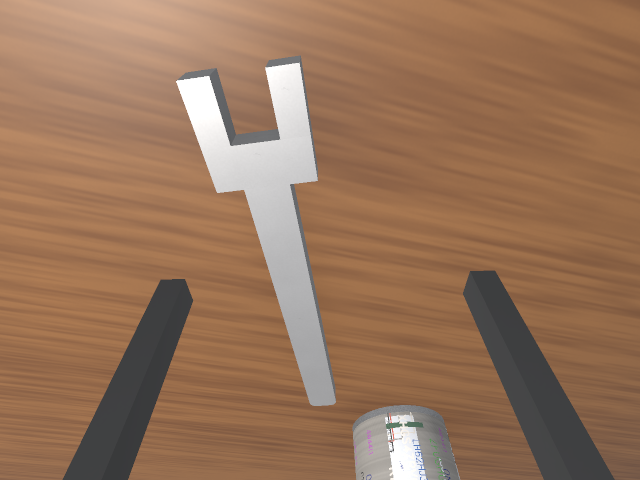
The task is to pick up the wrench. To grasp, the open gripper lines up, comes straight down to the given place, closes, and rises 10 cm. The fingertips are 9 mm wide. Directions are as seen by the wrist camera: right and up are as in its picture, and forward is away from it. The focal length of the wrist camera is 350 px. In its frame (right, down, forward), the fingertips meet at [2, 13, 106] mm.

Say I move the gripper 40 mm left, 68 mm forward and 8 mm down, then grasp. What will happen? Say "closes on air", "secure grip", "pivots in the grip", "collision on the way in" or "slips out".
secure grip

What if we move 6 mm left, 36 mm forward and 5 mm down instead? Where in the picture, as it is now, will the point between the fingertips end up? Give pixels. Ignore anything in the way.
[310, 284]

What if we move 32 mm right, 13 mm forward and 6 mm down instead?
[420, 297]

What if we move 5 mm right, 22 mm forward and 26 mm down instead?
[340, 345]

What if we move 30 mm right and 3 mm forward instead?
[423, 282]

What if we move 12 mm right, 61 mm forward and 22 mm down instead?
[348, 314]

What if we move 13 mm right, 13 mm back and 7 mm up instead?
[376, 262]

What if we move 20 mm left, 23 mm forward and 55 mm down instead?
[272, 424]
